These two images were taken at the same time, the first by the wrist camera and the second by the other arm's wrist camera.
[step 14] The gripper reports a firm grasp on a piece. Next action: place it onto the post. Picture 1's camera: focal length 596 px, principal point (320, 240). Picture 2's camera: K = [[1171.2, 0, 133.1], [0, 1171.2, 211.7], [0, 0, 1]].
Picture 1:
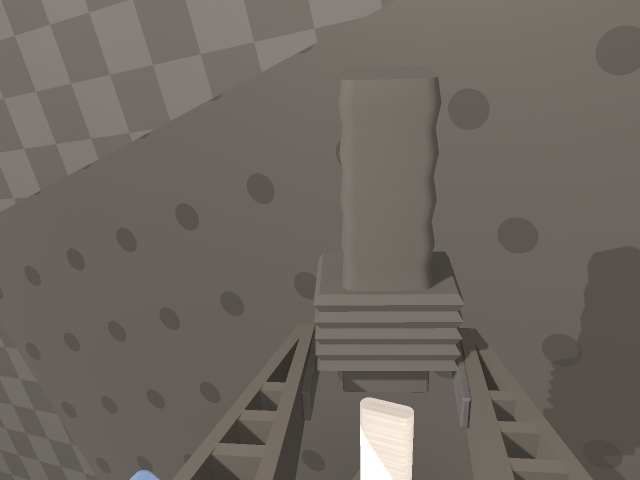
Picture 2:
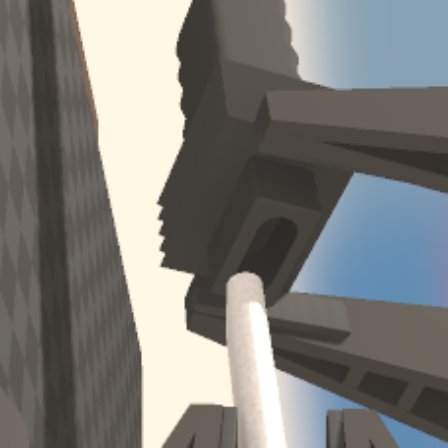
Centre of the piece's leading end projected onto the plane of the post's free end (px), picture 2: (274, 312)
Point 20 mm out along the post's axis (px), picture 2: (229, 200)
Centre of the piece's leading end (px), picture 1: (384, 379)
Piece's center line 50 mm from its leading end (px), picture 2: (232, 42)
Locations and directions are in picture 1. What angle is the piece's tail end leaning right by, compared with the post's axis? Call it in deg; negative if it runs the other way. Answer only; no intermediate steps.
0.0
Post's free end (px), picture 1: (386, 407)
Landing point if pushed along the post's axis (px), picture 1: (384, 419)
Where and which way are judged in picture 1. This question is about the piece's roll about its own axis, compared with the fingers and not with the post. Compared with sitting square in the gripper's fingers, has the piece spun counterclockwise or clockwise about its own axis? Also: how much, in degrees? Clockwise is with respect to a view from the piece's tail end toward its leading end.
Counterclockwise, 3.2°
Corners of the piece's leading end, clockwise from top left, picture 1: (343, 365), (423, 366), (428, 393), (343, 392)
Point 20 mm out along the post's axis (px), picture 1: (387, 324)
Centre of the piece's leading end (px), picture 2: (265, 255)
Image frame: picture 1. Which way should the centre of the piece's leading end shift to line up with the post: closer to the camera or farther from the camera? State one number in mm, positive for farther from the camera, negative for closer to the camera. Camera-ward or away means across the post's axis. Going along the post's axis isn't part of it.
3.5
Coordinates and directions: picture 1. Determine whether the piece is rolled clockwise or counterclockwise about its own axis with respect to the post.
Counterclockwise
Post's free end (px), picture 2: (243, 309)
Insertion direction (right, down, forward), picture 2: [0.02, 0.63, -0.78]
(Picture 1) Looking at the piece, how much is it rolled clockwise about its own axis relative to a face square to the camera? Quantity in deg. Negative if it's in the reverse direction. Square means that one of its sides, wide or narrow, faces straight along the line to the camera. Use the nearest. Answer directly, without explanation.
-3.2
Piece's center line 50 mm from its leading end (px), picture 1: (387, 121)
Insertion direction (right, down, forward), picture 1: [0.03, 0.91, 0.40]
